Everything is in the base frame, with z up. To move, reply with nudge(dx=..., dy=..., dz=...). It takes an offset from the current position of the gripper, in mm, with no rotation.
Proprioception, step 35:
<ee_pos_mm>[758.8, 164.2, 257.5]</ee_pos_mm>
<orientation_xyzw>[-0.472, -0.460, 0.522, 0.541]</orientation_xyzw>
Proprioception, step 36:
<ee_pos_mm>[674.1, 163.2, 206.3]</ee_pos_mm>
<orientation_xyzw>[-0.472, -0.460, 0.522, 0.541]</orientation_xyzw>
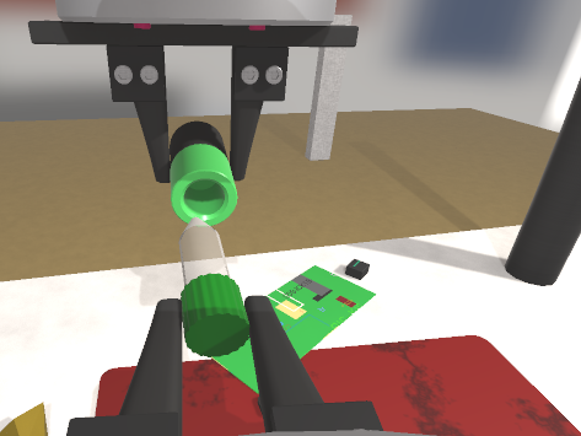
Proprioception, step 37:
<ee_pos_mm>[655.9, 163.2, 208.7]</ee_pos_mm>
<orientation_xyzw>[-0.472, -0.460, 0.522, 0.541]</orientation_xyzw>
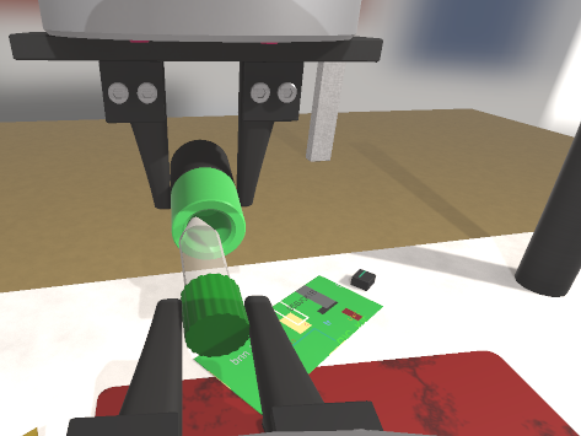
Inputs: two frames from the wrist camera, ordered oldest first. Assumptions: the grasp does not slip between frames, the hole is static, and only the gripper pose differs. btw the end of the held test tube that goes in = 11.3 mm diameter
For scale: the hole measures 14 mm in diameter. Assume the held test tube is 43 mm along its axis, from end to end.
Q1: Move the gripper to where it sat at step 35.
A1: nudge(dx=102.9, dy=1.0, dz=48.8)
